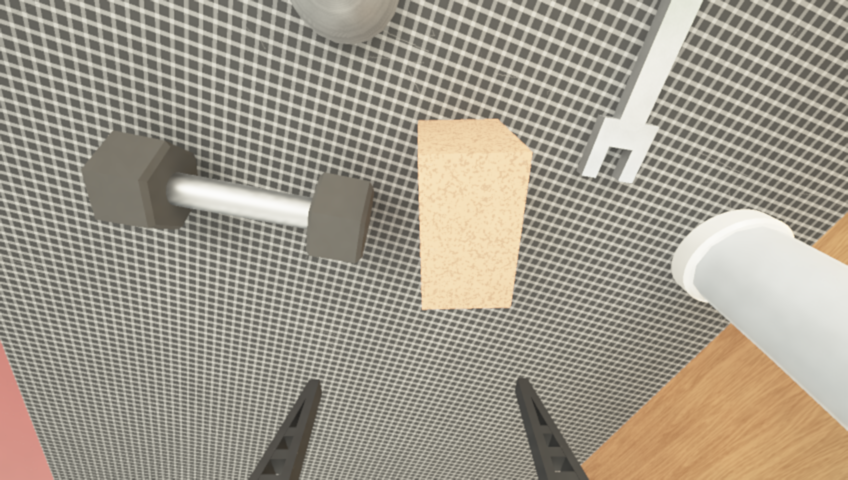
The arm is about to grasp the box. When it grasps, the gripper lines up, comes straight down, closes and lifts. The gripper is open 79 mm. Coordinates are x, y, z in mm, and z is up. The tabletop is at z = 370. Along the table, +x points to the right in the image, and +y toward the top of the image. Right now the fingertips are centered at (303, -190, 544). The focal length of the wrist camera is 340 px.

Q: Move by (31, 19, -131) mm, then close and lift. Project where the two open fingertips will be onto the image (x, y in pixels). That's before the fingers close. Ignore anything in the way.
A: (406, 208) and (517, 208)

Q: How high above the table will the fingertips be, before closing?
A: 43 mm

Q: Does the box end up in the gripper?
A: Yes
